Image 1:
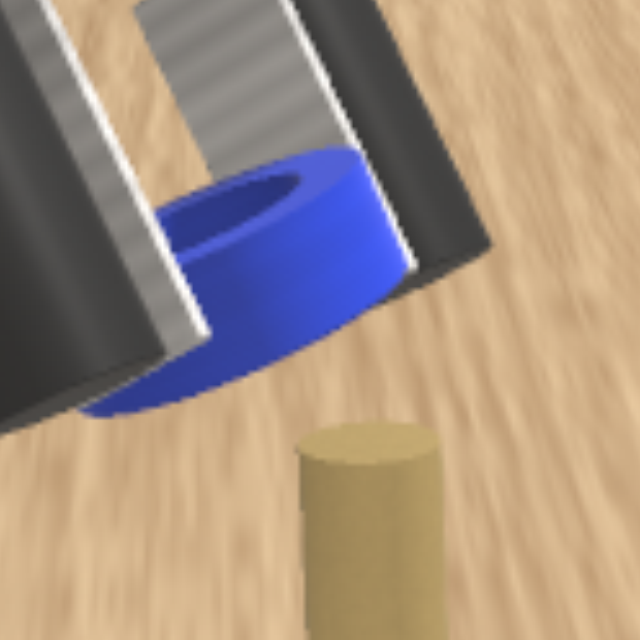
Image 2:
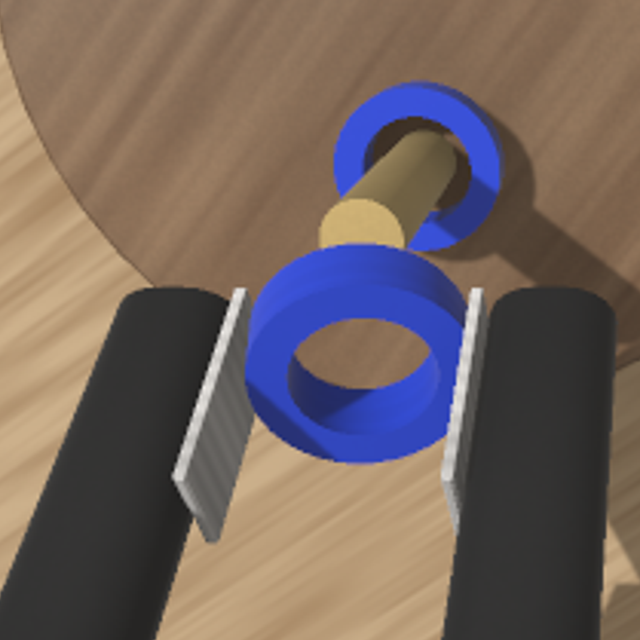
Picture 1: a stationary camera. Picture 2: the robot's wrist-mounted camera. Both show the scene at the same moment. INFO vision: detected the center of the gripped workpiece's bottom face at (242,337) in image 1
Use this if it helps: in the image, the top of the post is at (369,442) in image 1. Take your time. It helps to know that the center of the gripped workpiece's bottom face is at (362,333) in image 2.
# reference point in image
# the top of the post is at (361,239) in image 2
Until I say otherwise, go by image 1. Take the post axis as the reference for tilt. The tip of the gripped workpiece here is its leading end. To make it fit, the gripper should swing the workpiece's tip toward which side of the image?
Left
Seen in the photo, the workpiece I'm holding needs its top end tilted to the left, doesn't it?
No
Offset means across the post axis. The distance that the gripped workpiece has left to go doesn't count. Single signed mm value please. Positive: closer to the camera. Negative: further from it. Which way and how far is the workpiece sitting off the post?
-4
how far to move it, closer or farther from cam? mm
closer, 4 mm
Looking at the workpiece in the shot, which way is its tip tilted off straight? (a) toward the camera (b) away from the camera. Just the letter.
a
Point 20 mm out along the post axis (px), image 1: (358,137)
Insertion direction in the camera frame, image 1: [0.02, 0.96, 0.28]
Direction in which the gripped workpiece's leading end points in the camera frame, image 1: [0.38, 0.89, 0.25]
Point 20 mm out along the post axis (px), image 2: (323,287)
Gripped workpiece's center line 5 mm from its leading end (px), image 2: (363,361)
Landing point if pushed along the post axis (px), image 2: (372,317)
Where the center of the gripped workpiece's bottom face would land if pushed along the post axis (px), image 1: (246,427)
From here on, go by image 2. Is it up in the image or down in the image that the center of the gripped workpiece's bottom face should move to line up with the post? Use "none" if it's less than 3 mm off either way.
Up
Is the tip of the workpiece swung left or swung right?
It's swung left.
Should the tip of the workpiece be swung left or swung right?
It should be swung right.
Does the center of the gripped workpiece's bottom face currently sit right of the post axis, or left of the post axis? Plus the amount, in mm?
Right, 1 mm
